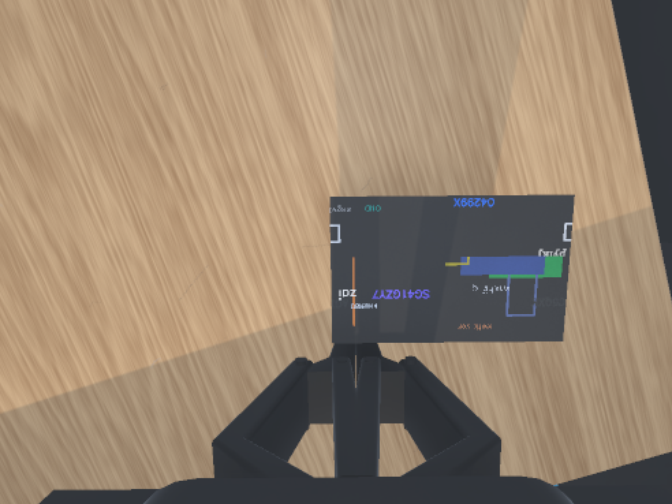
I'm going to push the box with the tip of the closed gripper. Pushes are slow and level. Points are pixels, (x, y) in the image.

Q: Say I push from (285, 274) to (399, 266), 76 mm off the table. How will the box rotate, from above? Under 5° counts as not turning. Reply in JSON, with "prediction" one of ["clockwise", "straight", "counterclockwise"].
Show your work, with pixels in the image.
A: In the image, it goes mostly right.
The center of mass is at (424, 255). Projected to the push's height, it's at (437, 263).
The push's line passes through the center of mass.
Pushing right, through the center of mass, slides it with almost no turn.
Answer: {"prediction": "straight"}
